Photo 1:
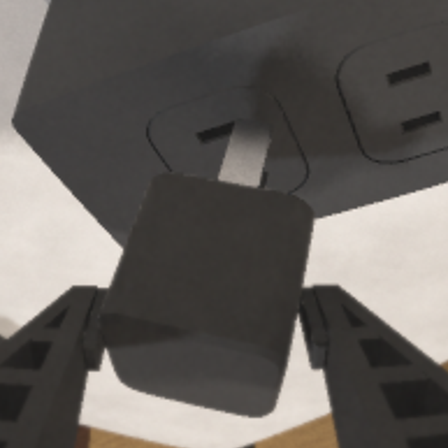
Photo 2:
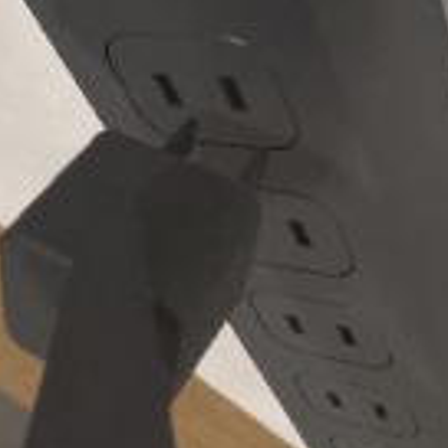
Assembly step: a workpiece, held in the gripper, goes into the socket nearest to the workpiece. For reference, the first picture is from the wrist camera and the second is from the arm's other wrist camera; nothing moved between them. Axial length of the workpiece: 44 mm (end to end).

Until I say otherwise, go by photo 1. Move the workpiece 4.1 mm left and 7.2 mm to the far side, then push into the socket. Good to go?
No. Tilt the workpiece's rear end 14° right, pivoting on its tip. Turn it 23° counterclockwise, as seen from its rear end. Then make that move, and push it straight in.
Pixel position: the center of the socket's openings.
(231, 154)
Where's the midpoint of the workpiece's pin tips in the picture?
(253, 147)
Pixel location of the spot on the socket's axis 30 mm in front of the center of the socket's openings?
(236, 291)
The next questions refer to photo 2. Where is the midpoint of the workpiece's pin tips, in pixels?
(228, 145)
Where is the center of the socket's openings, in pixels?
(199, 92)
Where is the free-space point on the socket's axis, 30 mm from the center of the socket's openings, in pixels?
(110, 236)
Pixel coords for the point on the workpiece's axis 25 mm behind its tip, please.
(151, 243)
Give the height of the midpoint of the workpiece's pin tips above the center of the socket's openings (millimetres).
5.3 mm
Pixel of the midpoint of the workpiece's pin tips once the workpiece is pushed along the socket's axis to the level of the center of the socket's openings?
(241, 121)
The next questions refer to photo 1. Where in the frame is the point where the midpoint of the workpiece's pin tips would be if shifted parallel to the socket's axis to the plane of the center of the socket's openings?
(251, 126)
